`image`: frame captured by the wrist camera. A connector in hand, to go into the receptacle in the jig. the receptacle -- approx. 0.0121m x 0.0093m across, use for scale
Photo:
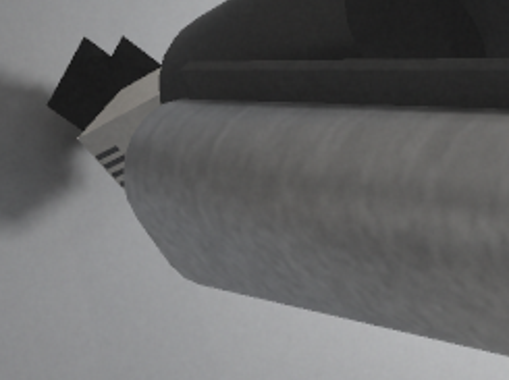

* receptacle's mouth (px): (115, 106)
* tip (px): (143, 164)
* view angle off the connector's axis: 35°
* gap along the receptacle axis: 5 mm
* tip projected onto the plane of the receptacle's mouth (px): (111, 161)

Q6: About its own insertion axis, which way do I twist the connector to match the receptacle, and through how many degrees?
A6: Counterclockwise, through 19 degrees.

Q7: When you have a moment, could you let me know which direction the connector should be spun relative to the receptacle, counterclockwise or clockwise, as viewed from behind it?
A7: Counterclockwise
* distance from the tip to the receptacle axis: 5 mm
